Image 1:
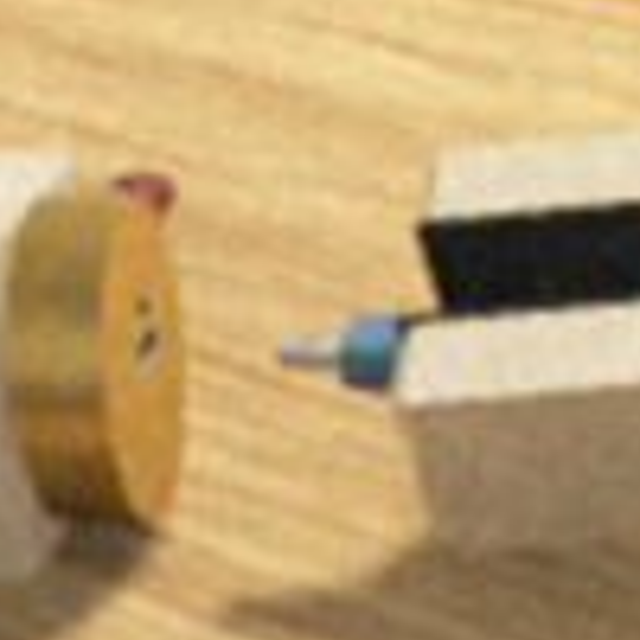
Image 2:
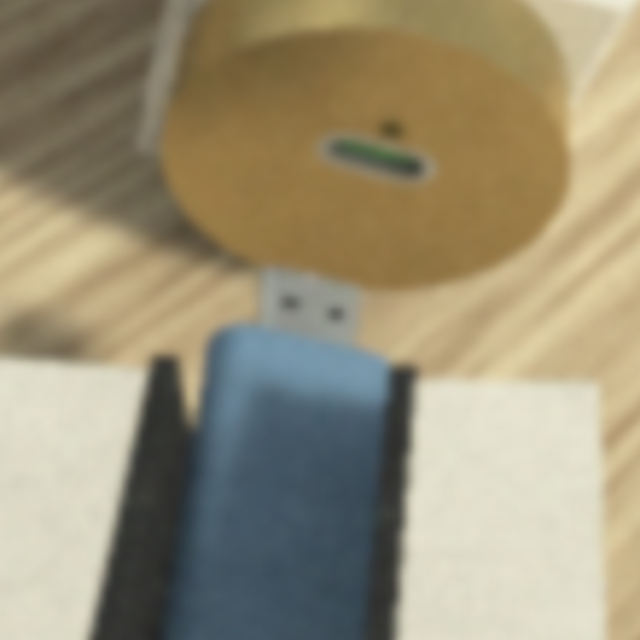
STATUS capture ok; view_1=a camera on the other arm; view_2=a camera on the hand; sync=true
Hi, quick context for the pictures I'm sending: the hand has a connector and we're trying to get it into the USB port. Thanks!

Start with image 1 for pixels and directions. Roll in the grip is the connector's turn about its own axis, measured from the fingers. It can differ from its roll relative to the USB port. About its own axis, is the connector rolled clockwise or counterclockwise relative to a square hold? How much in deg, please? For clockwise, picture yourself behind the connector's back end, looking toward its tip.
Clockwise, 20°
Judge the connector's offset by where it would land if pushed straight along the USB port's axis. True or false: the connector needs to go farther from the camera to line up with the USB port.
True
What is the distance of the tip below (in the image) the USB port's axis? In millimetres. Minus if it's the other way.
0.1
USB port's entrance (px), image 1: (146, 344)
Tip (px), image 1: (283, 349)
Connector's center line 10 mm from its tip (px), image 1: (376, 351)
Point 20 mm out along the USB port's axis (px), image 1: (331, 349)
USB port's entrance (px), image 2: (376, 158)
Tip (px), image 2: (312, 283)
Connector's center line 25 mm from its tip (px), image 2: (282, 562)
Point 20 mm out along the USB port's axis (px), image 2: (360, 351)
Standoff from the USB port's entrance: 15.7 mm
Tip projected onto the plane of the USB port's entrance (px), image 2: (328, 134)
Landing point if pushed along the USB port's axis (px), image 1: (134, 345)
